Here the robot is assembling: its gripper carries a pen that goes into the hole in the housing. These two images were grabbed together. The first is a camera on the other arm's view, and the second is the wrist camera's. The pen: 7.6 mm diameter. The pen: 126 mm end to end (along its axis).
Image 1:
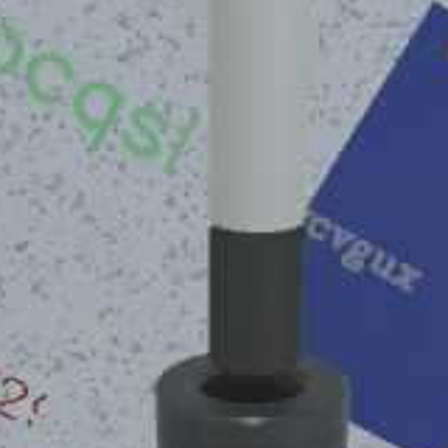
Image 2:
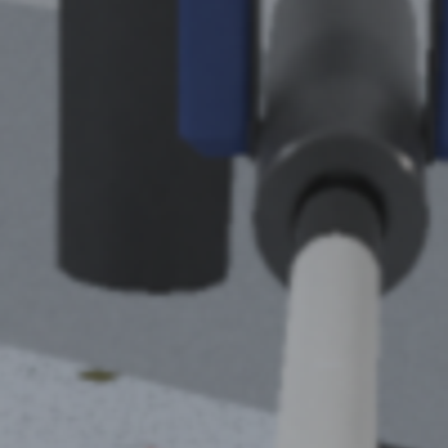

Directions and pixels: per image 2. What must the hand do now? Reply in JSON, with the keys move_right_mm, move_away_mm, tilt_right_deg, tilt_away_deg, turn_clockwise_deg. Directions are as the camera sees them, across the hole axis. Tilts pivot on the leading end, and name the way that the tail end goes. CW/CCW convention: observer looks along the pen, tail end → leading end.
{"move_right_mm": 0.1, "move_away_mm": 0.0, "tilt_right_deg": 1, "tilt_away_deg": 0, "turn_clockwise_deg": 0}
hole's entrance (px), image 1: (251, 381)
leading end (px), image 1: (253, 369)
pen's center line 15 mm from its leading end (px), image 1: (256, 188)
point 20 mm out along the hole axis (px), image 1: (251, 135)
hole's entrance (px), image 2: (340, 222)
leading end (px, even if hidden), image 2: (338, 226)
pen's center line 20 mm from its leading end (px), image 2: (333, 312)
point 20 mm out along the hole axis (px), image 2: (339, 307)
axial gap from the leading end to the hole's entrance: 1.0 mm
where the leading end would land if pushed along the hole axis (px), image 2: (338, 222)
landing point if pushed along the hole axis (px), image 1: (253, 380)
